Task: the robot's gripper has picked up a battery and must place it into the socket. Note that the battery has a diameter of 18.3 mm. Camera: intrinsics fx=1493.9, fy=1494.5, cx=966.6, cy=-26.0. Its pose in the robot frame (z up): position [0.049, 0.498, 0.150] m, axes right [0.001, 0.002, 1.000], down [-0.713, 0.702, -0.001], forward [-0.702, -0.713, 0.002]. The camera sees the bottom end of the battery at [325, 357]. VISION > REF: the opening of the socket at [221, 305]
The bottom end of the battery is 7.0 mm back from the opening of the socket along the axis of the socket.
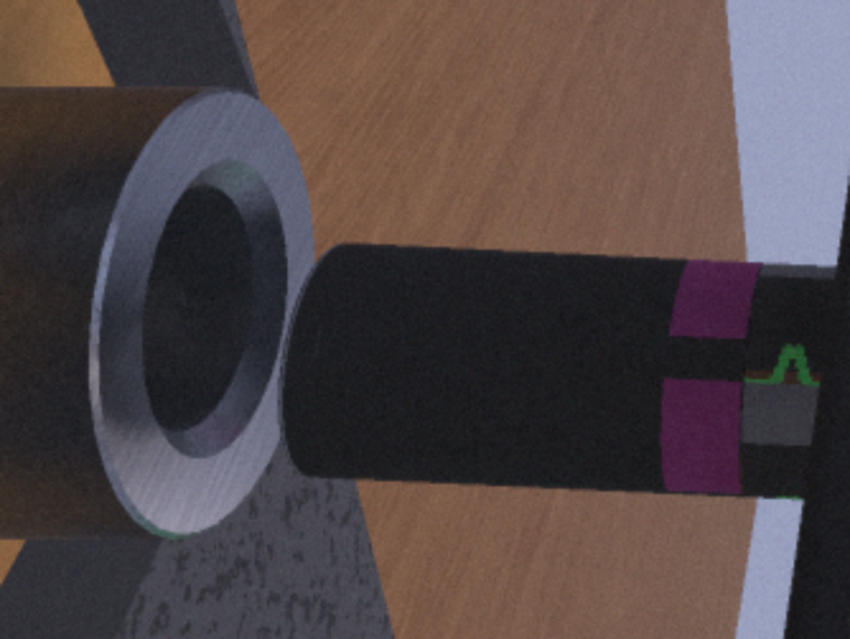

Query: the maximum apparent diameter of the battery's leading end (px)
237

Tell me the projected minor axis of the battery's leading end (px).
87

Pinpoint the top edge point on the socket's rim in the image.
[235, 185]

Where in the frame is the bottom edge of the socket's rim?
[207, 430]

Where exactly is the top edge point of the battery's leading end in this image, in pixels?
[341, 242]

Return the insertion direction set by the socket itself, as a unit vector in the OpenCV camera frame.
[-1.00, 0.00, 0.00]

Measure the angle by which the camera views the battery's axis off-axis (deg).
69.2

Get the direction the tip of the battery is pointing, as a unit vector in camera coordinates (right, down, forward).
[-1.00, -0.05, -0.02]

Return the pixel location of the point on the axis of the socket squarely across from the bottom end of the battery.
[311, 305]

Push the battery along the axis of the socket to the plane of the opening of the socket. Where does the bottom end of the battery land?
[237, 357]

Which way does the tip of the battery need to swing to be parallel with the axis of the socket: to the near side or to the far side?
far side

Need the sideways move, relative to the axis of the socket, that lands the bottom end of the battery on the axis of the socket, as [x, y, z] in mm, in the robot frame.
[5.1, -1.5, 0.0]

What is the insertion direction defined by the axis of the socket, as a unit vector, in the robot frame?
[0.00, 0.00, -1.00]

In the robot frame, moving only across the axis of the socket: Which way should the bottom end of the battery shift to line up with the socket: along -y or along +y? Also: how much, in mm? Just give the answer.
1.5 mm -y

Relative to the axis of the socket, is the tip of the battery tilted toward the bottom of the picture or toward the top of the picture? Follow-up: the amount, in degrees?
2.8° up

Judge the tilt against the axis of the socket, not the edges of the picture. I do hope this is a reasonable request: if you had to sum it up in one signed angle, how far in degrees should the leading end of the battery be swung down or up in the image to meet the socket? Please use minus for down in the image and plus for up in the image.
-2.8°

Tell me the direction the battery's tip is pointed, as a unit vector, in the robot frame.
[0.05, -0.03, -1.00]

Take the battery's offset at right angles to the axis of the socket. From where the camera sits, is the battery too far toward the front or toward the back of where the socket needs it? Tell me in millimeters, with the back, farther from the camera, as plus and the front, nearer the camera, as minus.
+3.6 mm

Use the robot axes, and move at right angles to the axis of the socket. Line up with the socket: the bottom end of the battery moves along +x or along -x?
+x

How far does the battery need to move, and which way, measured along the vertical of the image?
4.0 mm toward the top

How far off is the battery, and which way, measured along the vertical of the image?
4.0 mm toward the bottom
